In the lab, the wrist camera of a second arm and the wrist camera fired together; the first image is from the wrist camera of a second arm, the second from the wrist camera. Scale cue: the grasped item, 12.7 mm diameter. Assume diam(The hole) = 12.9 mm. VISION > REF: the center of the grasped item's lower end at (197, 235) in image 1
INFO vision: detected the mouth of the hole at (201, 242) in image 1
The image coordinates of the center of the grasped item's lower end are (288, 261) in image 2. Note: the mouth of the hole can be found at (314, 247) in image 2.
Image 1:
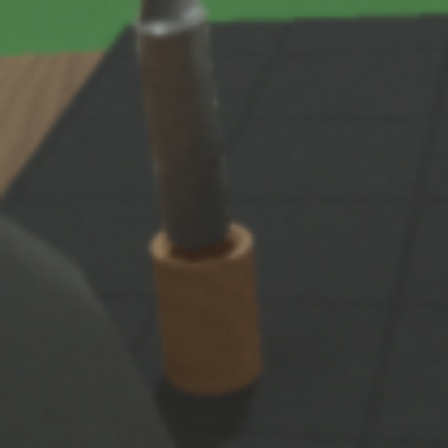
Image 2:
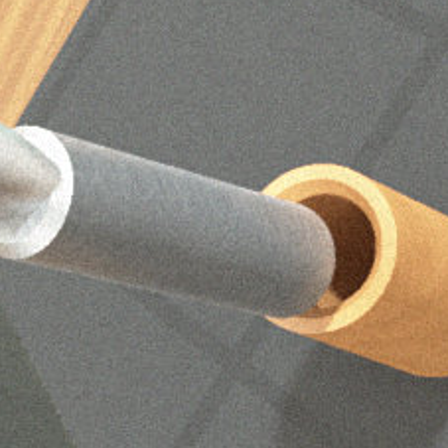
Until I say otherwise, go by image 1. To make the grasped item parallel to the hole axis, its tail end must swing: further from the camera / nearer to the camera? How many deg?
further, 4°
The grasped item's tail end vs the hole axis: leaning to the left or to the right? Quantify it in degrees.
left, 2°
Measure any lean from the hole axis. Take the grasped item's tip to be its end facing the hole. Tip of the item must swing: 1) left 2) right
1
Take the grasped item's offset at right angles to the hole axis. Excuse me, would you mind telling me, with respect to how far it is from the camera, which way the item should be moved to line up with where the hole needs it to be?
Farther from the camera
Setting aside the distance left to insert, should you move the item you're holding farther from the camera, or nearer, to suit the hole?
Farther
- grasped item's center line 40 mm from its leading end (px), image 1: (172, 38)
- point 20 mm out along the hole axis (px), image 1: (192, 145)
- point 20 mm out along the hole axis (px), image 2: (212, 205)
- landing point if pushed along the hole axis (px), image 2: (302, 267)
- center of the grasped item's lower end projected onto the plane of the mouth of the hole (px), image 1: (199, 248)
